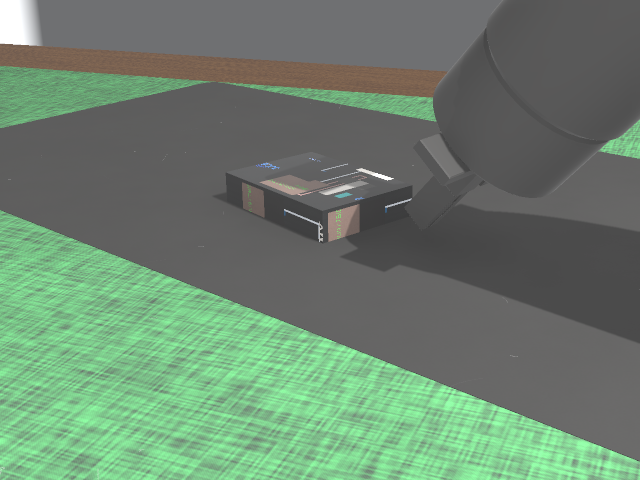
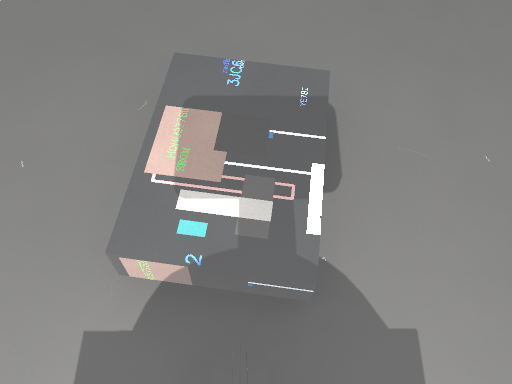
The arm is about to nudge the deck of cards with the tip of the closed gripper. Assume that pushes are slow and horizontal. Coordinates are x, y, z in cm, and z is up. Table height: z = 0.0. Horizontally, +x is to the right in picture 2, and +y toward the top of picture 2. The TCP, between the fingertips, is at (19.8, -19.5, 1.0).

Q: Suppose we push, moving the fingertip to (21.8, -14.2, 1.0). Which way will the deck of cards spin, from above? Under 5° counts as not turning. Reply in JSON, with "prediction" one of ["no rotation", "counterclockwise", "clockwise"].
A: {"prediction": "counterclockwise"}

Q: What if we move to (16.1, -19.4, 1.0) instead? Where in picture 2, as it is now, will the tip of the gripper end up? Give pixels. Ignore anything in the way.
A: (93, 362)

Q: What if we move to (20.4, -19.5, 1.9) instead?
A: (266, 359)
